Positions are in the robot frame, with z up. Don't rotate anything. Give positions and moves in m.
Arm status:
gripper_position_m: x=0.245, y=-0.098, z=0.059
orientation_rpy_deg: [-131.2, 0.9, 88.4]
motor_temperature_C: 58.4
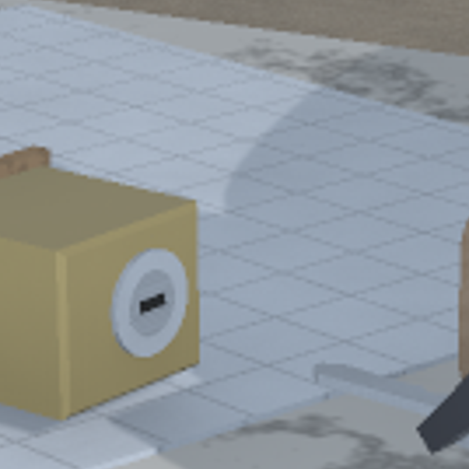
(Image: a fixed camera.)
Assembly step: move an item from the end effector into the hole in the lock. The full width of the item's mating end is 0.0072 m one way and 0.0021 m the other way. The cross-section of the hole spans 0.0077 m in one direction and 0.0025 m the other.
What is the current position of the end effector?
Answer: x=0.245, y=-0.098, z=0.059
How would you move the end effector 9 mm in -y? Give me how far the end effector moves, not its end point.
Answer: x=0.000, y=-0.009, z=0.000
